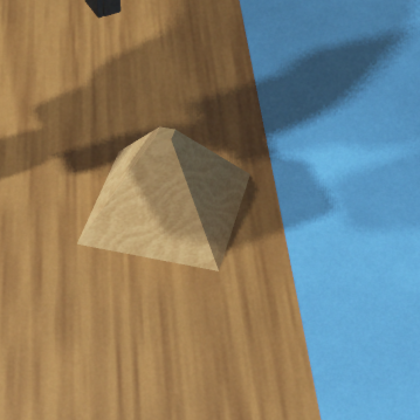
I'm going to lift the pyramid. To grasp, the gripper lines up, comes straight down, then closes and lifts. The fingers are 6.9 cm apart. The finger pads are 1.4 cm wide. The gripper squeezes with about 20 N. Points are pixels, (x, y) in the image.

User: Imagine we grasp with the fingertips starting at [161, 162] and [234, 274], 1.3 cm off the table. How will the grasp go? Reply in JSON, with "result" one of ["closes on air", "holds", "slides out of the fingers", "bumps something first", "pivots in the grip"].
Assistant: {"result": "bumps something first"}
